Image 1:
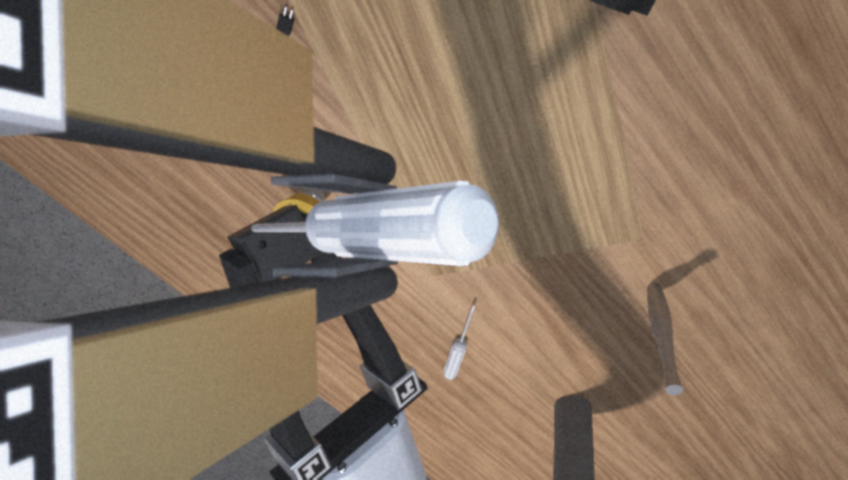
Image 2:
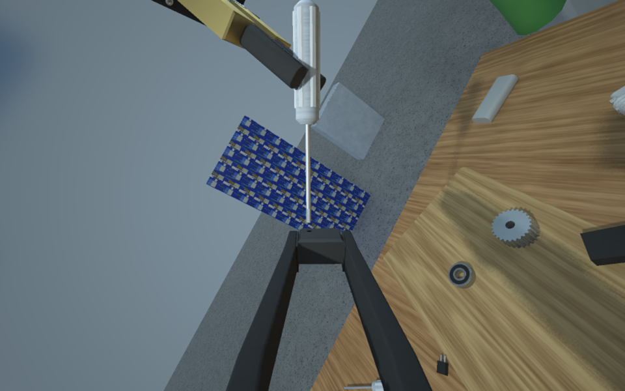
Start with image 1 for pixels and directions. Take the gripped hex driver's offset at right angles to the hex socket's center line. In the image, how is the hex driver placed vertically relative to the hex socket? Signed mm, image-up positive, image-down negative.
+6.4 mm

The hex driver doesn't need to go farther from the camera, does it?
Yes, it does.

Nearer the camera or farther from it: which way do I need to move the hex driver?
Farther from it.
